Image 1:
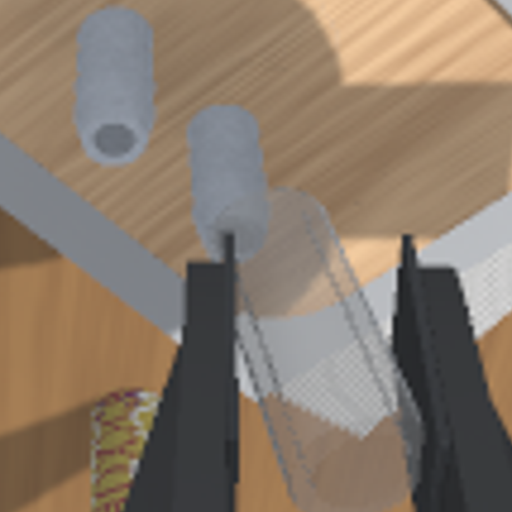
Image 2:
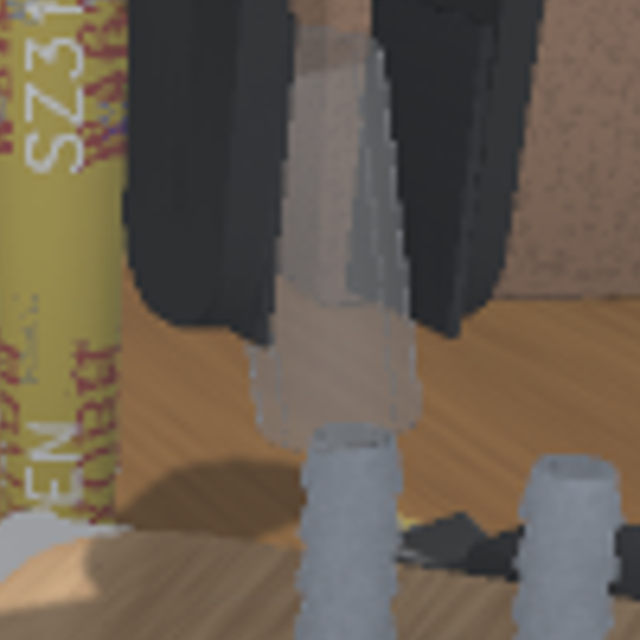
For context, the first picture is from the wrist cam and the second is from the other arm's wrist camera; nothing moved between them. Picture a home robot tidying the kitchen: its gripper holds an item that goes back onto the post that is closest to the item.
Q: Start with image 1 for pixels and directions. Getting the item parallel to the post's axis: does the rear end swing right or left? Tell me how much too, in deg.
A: left, 10°
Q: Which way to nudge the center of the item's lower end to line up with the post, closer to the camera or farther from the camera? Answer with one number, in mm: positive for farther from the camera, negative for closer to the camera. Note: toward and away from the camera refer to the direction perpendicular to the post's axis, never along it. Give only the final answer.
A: 2.3
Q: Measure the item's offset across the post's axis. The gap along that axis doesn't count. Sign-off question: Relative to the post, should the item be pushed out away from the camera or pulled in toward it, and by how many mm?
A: Out away from the camera, 2.3 mm
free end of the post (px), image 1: [234, 239]
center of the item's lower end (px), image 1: [267, 234]
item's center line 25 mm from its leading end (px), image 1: [351, 443]
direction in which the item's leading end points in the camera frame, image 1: [-0.19, -0.49, 0.85]
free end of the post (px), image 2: [354, 434]
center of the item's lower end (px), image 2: [340, 421]
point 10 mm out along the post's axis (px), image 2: [360, 306]
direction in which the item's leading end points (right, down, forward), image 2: [0.04, 0.87, 0.50]
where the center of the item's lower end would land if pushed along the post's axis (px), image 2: [338, 449]
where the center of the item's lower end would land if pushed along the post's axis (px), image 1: [264, 218]
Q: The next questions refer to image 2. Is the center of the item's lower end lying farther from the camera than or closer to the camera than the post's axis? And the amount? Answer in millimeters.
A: closer, 3.8 mm
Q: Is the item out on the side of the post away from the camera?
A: No
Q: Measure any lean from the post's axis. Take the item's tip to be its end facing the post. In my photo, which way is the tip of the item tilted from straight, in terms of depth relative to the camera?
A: Away from the camera
